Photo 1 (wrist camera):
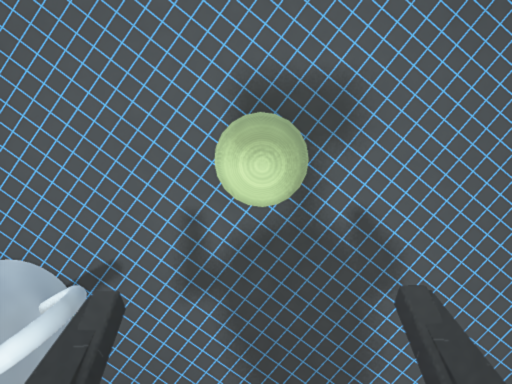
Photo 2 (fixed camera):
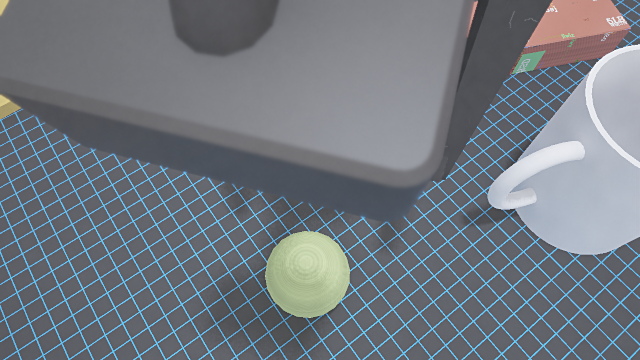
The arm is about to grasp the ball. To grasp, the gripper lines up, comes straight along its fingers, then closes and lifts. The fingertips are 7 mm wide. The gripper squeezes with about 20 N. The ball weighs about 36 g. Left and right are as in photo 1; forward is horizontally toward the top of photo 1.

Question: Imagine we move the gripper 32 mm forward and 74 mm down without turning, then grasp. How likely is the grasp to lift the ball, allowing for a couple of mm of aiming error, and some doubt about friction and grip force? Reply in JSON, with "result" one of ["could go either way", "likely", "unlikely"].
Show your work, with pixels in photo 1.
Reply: Open fingertips: (174, 170) and (342, 167)
Their height above the table: 30 mm
Way in: clear.
The fingers overlap it by 17 mm from their tips.
Width at the pads: 45 mm
Once gripped, the pads press on it about 20° from head-on.
Weight: about 36 g
Center of mass: (261, 160)
The pads can hold that.
Answer: {"result": "likely"}
